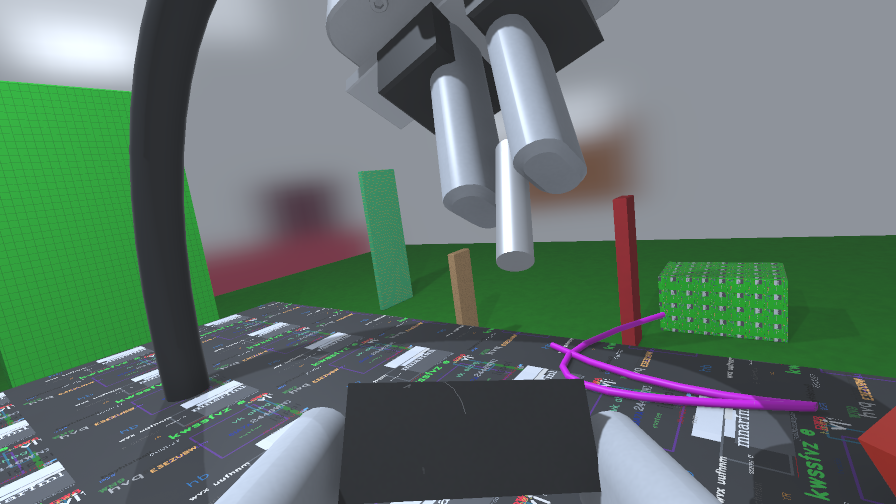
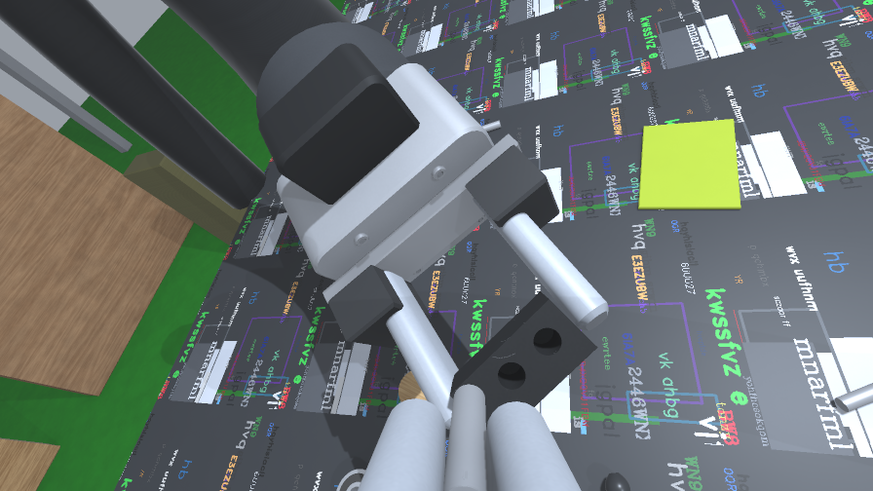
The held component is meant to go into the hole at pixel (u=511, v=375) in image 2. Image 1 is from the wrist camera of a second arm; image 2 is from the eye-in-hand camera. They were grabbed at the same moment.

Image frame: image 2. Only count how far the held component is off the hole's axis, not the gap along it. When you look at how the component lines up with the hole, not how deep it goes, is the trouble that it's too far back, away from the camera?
No
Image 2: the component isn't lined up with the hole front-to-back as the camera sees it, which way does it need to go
back, away from the camera
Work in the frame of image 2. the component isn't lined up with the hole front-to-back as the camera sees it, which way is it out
forward, toward the camera
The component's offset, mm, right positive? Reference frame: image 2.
-10.7 mm
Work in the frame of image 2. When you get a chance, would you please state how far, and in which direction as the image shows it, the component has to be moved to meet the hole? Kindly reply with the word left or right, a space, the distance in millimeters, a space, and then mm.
right 10.7 mm
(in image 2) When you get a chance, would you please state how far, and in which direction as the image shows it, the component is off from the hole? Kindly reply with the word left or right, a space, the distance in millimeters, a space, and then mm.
left 10.7 mm
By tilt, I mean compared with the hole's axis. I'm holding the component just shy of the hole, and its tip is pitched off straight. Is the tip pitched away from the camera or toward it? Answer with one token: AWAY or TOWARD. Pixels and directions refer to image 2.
TOWARD
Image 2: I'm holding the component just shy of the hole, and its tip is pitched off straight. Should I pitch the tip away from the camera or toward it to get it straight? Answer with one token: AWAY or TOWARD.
AWAY
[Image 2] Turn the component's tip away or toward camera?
away
